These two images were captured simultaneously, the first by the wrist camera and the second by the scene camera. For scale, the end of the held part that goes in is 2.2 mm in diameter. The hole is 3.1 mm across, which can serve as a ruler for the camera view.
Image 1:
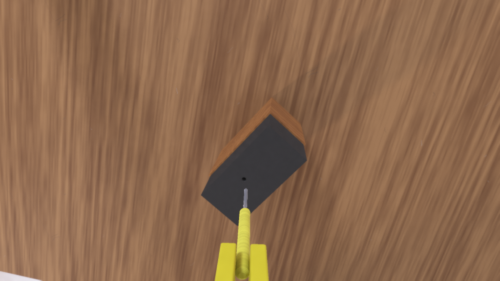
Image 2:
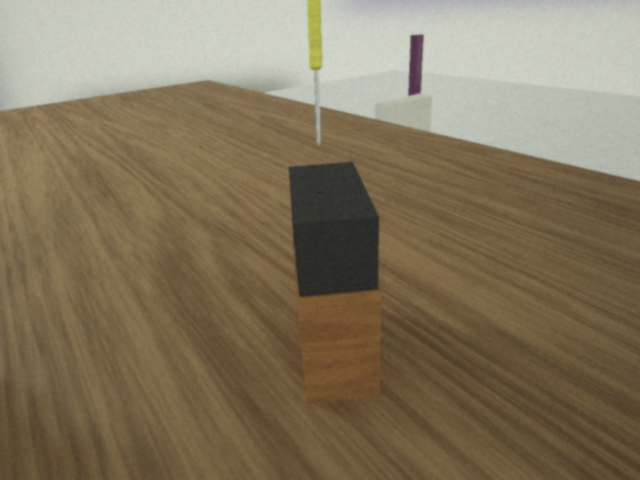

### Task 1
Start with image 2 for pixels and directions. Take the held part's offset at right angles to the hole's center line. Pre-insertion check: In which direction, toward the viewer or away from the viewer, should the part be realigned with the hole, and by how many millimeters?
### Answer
Toward the viewer, 4.6 mm
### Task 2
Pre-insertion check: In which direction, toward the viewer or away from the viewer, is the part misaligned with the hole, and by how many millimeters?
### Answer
Away from the viewer, 4.6 mm
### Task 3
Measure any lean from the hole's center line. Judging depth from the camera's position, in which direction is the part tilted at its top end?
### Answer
Away from the camera's position
